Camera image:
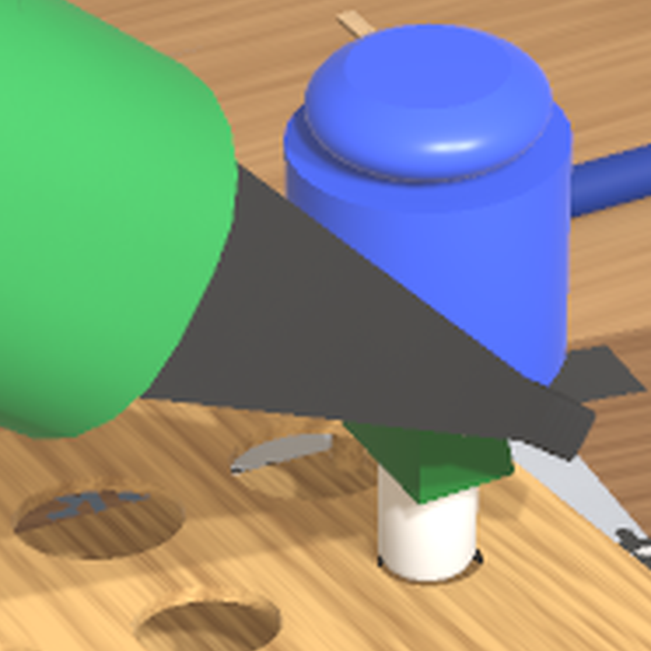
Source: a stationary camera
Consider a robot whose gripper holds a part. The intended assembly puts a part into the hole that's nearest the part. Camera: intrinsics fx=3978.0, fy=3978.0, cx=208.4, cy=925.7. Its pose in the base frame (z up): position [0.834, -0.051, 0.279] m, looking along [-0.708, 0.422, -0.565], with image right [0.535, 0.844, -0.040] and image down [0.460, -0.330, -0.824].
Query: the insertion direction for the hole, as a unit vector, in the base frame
[0.00, 0.00, -1.00]
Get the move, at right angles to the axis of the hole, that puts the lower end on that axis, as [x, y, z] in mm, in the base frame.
[0.1, 0.4, 0.0]
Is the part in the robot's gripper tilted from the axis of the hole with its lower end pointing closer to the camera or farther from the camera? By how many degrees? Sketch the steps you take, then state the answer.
If it were straight, the part would be seen about 61° from end-on
It's seen about 54° from end-on
Its tail end leans 61 - 54 = 7° closer to the camera, so its lower end points farther from the camera
Final answer: 7 degrees farther
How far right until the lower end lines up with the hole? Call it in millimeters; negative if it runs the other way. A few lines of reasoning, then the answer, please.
Lower end at [427, 554], hole at [429, 559]
Gap along the axis ≈ 0.8 mm
Pushed straight in, it lands at [427, 560]
Its miss has a component of 2.8 px left
Scale that way ≈ 7.54 px/mm
Offset = 2.8 / 7.54 = 0.4 mm
Final answer: 0.4
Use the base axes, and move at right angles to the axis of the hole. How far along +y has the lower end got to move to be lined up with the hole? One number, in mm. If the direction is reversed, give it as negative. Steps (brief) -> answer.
Move right ≈ 0.4 mm, along [0.57, 0.82, 0.00]
Move farther from the camera ≈ 0.1 mm, along [-0.82, 0.57, 0.00]
y: 0.4 × 0.82 + 0.1 × 0.57 = 0.4 mm
Final answer: 0.4
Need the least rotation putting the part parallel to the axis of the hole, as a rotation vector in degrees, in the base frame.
[-4, -6, 0]
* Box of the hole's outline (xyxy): [377, 534, 482, 585]
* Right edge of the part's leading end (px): [471, 554]
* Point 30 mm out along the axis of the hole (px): [428, 355]
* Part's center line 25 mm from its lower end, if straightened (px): [425, 384]
